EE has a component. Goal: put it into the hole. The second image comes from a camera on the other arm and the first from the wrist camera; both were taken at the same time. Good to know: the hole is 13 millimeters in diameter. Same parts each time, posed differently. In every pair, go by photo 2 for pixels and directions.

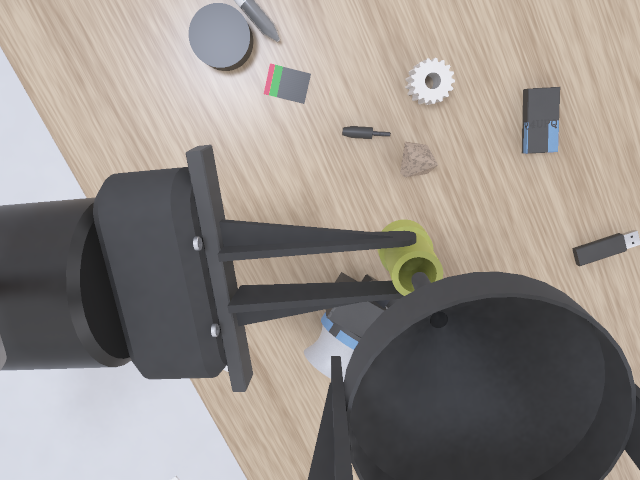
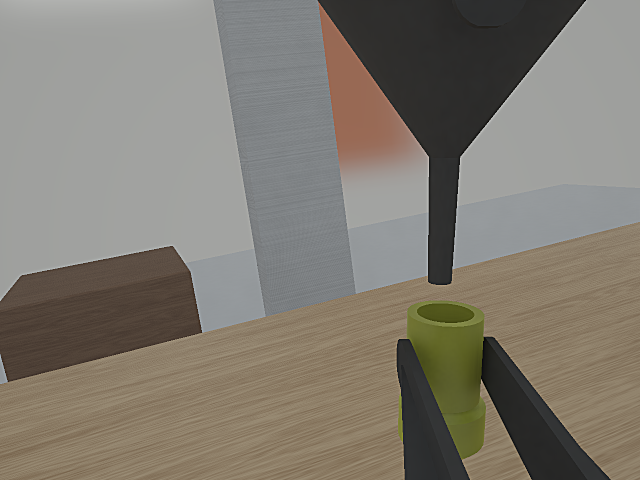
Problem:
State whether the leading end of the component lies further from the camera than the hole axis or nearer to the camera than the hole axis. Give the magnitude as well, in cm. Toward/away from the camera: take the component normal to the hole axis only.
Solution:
Nearer, 0.1 cm

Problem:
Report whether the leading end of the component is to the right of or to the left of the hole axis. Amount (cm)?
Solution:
Left, 0.2 cm
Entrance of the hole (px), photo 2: (445,312)

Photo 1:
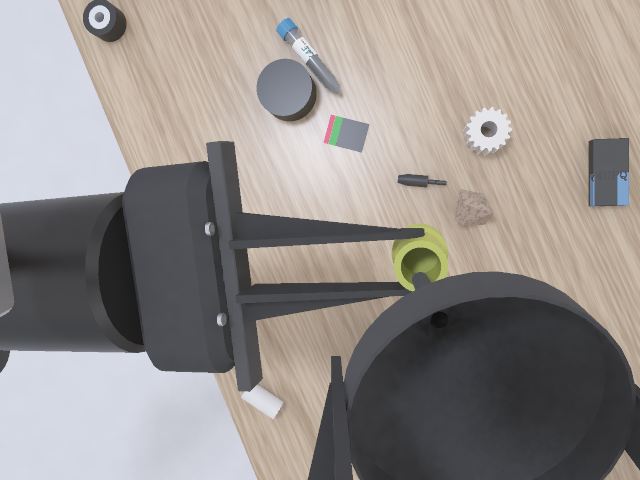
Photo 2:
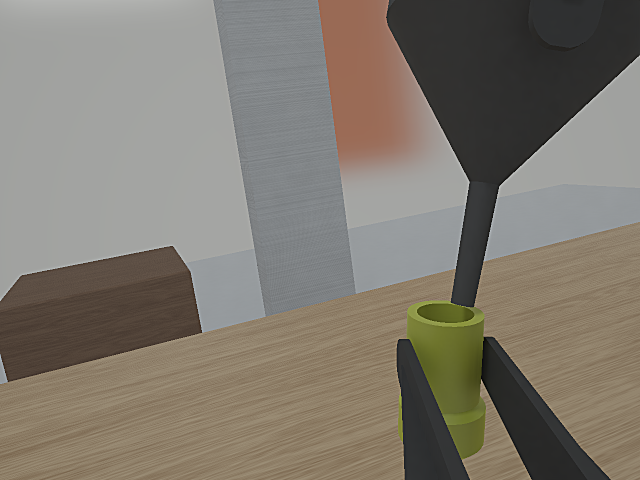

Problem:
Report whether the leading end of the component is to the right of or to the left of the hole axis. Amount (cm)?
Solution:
Right, 0.4 cm
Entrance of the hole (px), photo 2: (445,312)
